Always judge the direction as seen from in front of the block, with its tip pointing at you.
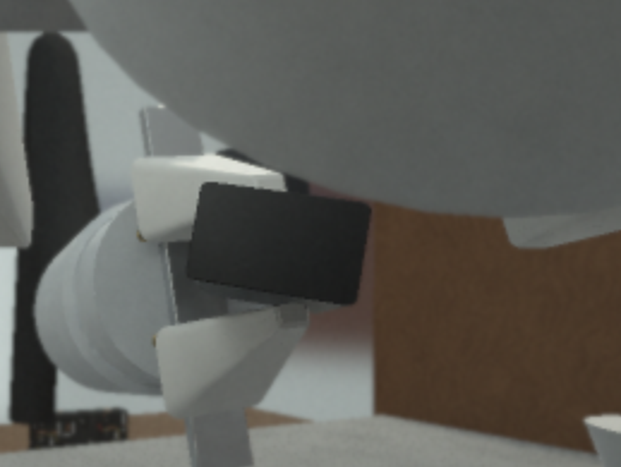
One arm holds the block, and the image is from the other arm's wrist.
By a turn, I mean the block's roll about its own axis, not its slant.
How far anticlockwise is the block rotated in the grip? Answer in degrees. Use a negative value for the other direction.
-18.6

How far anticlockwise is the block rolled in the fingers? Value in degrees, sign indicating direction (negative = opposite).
-18.6

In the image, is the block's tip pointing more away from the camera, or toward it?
toward
